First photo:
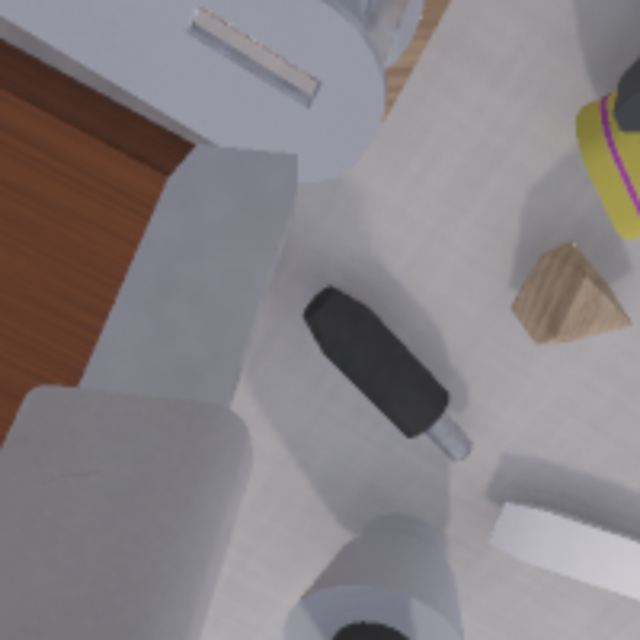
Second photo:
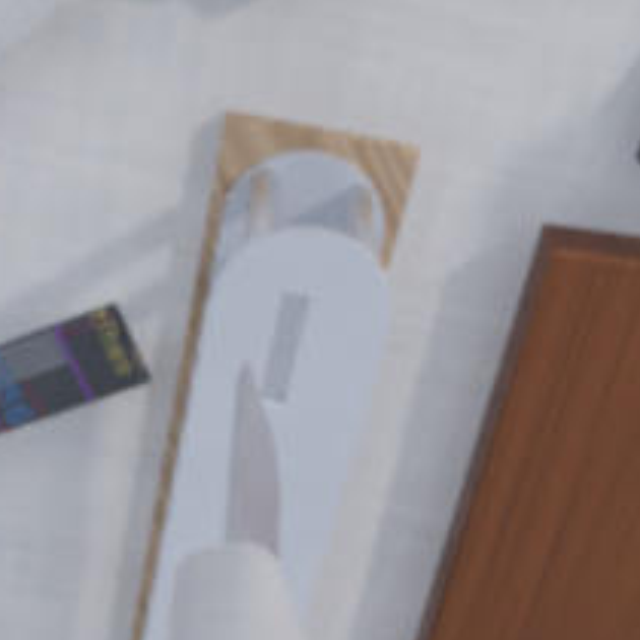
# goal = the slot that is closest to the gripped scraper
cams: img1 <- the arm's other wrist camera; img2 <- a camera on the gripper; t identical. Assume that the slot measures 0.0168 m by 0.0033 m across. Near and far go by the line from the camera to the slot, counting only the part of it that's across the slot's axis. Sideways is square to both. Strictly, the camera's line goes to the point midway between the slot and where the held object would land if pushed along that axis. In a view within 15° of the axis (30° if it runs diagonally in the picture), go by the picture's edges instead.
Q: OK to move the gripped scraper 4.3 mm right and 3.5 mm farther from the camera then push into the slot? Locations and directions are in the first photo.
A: No. That move goes the wrong way. Tilt the gripped scraper's tail end 3° left, pivoting on its tip. Twist it 27° clockwise, as seen from its tail end. Move the gripped scraper 4.3 mm left and 3.5 mm farther from the camera. Then push it straight in.
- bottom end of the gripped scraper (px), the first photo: (247, 151)
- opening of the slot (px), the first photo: (253, 56)
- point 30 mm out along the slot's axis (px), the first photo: (187, 184)
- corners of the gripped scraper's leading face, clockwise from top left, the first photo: (197, 144), (298, 154), (298, 159), (198, 149)
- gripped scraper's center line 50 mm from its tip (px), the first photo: (137, 441)
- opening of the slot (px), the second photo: (281, 351)
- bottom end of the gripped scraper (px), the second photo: (260, 403)
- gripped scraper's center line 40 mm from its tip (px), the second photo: (251, 583)
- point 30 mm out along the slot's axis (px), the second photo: (277, 465)
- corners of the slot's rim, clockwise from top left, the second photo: (282, 295), (306, 299), (280, 404), (258, 400)
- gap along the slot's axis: 23.2 mm
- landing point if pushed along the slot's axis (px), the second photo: (265, 319)
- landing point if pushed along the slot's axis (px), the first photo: (294, 54)
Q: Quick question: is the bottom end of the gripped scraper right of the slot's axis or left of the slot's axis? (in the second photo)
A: left
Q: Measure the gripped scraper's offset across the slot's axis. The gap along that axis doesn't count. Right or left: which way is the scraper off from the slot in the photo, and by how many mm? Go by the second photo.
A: Left, 2.5 mm
